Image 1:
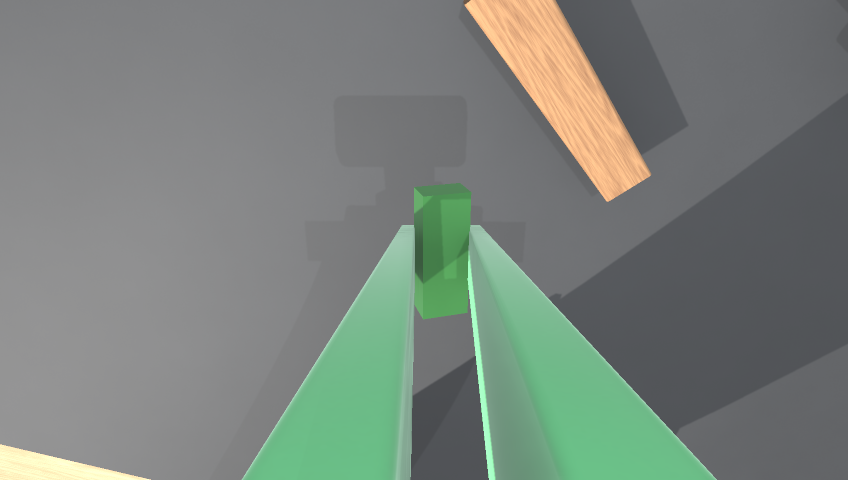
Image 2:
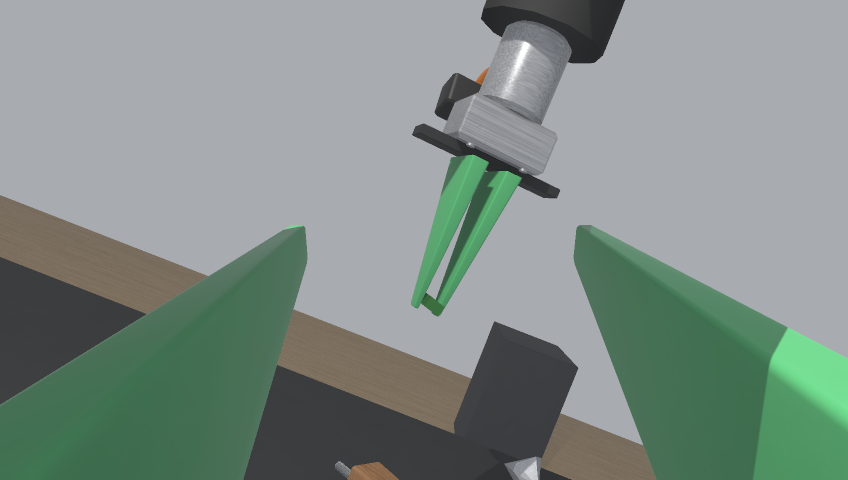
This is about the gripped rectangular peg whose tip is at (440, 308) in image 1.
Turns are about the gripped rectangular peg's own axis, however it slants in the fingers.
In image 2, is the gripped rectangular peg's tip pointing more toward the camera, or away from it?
toward
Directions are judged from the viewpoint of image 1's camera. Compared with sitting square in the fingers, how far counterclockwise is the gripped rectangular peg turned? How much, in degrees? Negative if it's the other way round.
17
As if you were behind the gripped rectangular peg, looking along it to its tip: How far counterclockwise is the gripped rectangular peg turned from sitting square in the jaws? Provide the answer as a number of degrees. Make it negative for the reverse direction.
17
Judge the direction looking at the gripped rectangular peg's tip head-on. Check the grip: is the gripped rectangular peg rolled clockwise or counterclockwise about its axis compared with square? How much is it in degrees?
clockwise, 17°
